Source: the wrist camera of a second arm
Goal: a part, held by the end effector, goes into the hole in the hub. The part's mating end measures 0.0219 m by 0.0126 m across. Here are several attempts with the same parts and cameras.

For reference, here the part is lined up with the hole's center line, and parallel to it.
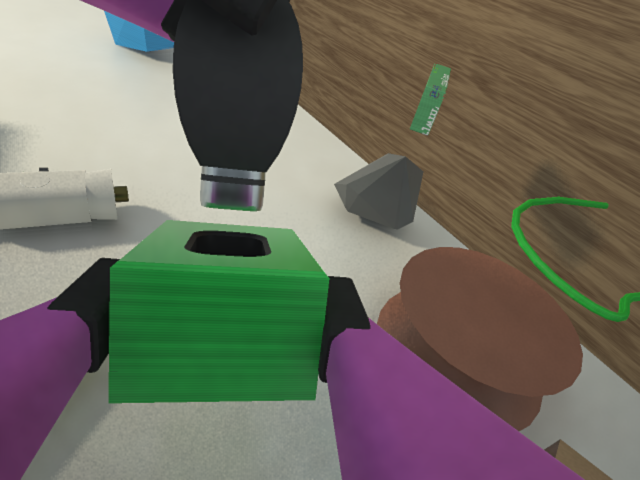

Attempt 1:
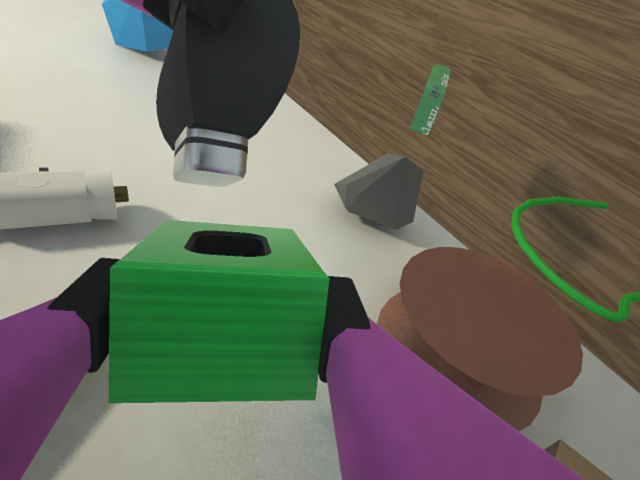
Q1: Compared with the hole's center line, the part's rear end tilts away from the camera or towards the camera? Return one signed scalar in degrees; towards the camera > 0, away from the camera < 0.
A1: -11
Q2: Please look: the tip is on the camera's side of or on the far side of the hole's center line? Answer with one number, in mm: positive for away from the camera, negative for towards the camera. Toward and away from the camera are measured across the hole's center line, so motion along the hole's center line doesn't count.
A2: +1.8
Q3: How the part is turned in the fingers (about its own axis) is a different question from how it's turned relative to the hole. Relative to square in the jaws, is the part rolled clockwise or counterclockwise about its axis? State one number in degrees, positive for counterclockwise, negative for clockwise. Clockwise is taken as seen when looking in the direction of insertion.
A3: +13
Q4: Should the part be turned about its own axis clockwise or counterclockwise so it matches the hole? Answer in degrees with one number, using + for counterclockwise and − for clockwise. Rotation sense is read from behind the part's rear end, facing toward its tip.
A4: -15
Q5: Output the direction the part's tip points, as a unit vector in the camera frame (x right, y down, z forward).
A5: [-0.07, 1.00, -0.02]

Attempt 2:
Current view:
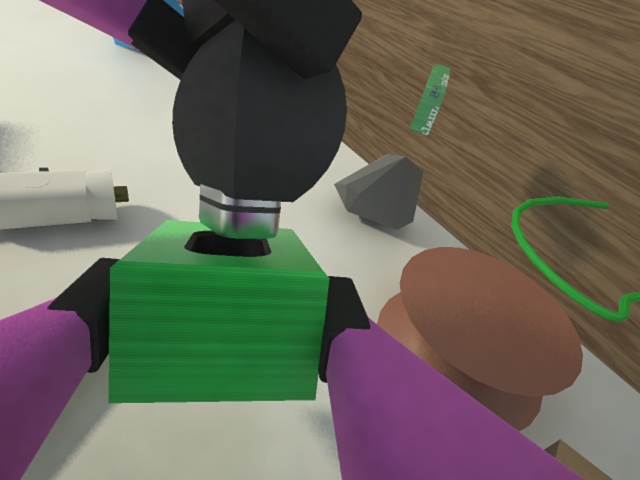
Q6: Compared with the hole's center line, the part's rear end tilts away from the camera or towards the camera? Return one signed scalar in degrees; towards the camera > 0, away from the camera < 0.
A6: 0
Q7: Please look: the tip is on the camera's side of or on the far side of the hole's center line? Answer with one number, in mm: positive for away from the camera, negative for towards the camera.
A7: -1.8
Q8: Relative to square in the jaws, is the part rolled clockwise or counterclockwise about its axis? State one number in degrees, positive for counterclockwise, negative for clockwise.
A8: 0
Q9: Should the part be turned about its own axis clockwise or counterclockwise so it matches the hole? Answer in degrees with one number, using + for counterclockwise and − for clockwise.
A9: -20
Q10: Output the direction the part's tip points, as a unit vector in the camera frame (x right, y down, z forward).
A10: [-0.11, 0.98, 0.18]

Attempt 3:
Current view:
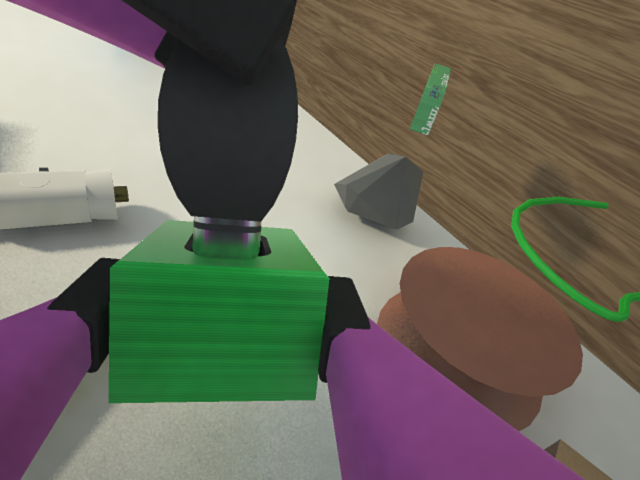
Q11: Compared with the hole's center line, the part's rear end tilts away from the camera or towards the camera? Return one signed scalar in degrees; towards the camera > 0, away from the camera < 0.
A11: 0
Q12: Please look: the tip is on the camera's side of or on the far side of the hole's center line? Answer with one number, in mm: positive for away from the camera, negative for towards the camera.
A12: -5.9
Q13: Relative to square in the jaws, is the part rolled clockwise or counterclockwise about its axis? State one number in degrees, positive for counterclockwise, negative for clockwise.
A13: -2
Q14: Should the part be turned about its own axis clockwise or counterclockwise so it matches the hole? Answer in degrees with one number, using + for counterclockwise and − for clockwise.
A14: +2
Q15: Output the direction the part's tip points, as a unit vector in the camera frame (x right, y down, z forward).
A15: [-0.11, 0.98, 0.18]

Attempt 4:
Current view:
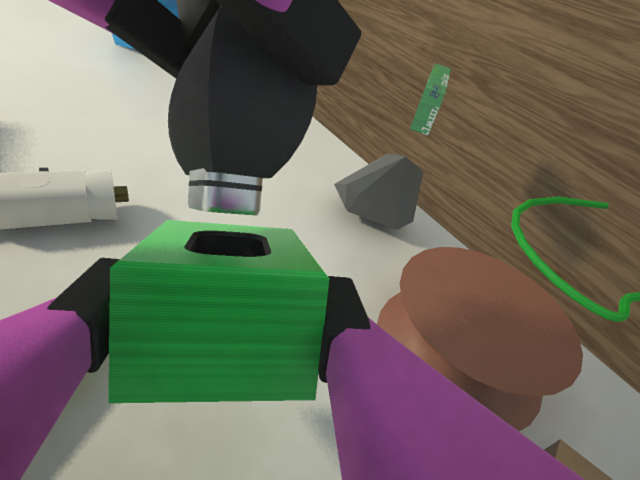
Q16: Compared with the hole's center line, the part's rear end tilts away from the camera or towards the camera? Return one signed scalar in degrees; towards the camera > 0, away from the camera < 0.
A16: -6
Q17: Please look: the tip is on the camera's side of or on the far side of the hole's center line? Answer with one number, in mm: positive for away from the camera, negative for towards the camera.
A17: +3.3
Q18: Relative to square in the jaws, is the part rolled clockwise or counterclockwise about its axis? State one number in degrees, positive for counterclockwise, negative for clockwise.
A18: -14
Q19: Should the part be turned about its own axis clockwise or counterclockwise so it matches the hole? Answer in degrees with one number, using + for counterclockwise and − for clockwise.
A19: -17
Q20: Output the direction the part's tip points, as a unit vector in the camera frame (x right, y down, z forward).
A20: [-0.09, 0.99, 0.08]

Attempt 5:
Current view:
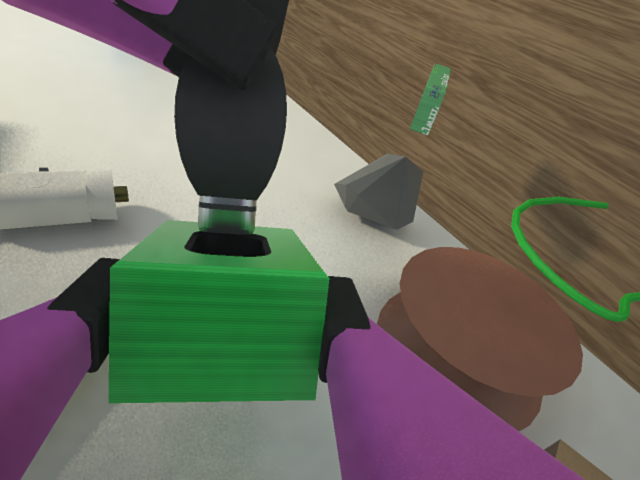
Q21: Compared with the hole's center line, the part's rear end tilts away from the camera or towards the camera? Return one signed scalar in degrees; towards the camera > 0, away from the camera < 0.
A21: -2
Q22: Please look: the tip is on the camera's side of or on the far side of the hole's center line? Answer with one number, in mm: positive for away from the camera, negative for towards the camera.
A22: +8.6
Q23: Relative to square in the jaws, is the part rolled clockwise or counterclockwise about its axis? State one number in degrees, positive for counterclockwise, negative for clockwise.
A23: 0
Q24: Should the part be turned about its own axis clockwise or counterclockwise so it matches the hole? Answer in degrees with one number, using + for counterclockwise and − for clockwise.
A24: 0
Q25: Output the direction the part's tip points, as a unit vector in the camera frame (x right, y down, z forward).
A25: [-0.10, 0.99, 0.14]

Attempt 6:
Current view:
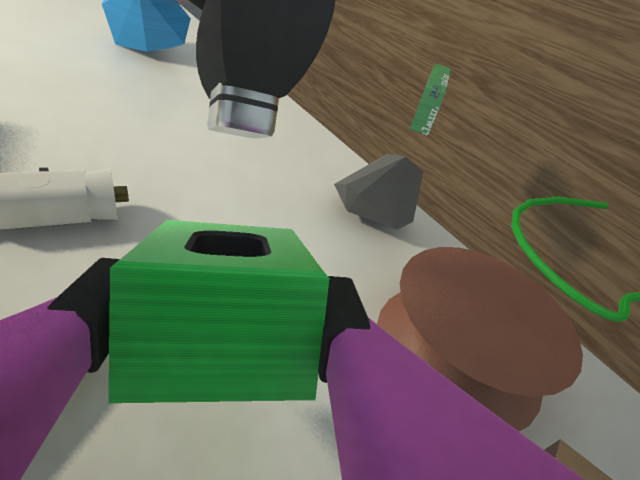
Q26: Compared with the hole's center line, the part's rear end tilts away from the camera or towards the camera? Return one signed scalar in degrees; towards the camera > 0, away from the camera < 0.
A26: -1
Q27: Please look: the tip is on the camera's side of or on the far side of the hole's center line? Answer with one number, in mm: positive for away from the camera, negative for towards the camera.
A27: +6.4
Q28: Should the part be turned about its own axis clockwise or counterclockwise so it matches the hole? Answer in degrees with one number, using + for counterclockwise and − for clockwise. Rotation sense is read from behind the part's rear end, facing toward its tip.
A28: -11
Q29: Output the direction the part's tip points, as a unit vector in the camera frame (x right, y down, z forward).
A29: [-0.16, 0.98, 0.15]

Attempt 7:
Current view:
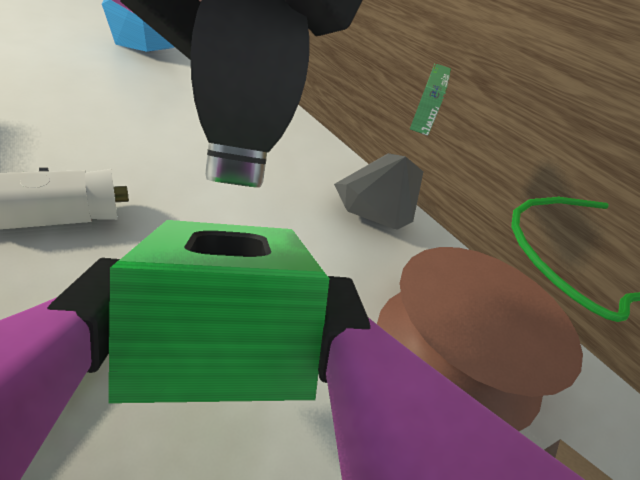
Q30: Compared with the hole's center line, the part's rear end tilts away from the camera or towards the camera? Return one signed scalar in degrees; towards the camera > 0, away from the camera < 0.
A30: +4
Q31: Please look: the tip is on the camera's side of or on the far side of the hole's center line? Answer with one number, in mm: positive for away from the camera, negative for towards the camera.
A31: +8.1
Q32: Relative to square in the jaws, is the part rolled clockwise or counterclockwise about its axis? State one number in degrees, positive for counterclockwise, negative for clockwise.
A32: -29
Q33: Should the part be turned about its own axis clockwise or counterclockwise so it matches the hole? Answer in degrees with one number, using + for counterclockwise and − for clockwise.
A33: -2
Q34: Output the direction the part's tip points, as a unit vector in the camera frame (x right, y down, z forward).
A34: [-0.17, 0.96, 0.23]
